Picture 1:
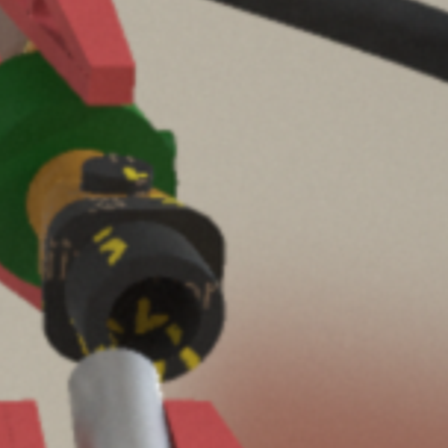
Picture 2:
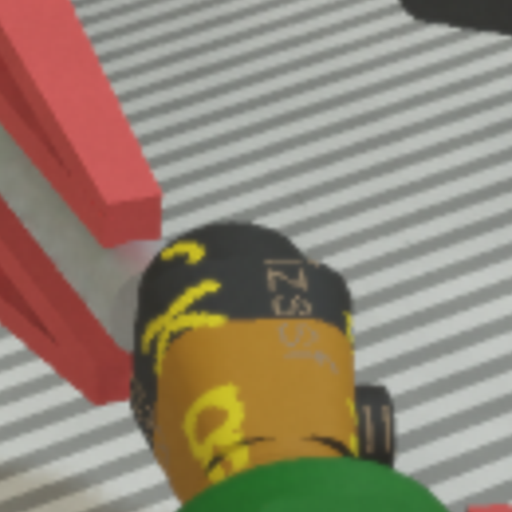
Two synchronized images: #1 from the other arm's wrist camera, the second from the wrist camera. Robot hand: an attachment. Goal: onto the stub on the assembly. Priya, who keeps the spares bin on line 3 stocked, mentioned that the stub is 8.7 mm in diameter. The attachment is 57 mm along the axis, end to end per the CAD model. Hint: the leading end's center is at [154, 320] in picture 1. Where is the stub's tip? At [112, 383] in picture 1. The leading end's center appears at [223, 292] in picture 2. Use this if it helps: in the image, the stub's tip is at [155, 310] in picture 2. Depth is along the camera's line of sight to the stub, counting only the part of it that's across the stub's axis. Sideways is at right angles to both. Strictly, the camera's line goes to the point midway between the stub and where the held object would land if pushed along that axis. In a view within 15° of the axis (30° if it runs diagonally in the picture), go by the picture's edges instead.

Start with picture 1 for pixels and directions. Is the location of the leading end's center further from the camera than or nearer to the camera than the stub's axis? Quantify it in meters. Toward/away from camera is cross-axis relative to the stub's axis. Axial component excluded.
0.002 m nearer

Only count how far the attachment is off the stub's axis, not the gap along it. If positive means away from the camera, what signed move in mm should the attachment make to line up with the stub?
+2 mm

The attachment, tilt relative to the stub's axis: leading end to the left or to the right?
right

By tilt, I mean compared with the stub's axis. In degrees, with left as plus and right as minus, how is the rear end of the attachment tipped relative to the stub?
+9.7°

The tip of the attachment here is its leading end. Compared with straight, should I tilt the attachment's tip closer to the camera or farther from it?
Farther from the camera.

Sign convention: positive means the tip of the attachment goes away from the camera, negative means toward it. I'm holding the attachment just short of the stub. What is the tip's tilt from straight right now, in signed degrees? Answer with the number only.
-13.1
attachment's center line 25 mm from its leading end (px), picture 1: [98, 231]
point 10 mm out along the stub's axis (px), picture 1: [103, 320]
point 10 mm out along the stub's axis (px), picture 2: [202, 367]
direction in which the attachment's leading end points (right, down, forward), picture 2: [-0.04, -0.62, 0.79]
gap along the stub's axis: 0.006 m
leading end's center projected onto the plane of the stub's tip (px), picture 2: [195, 260]
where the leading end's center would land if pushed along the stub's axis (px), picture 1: [161, 357]
